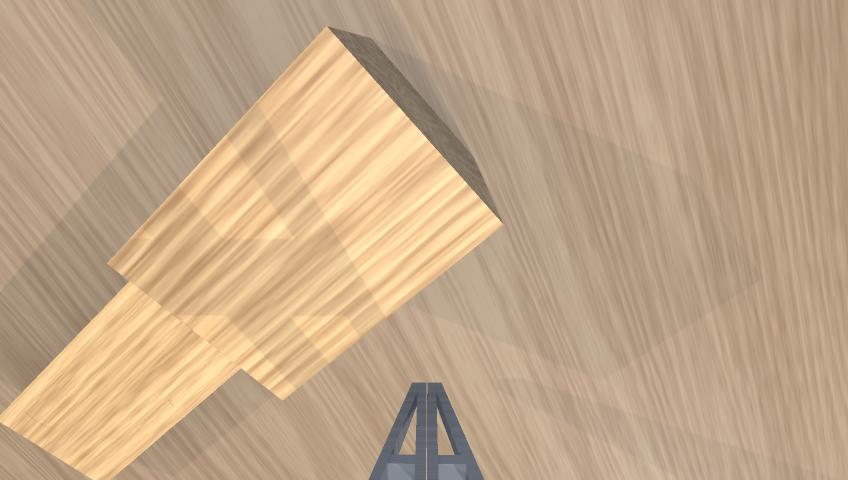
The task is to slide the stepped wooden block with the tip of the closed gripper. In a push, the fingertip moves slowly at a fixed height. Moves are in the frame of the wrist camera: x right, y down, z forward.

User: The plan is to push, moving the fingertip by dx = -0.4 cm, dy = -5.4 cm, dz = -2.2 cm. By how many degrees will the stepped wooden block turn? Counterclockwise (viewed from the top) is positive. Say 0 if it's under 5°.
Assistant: 14

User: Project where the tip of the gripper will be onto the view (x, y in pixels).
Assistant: (410, 173)

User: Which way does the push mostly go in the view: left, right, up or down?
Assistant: up

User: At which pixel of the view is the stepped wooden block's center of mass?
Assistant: (266, 255)

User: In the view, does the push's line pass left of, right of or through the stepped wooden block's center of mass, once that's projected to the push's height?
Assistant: Right of it

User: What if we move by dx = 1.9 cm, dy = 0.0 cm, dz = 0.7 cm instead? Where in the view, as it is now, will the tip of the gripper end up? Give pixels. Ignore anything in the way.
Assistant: (494, 380)
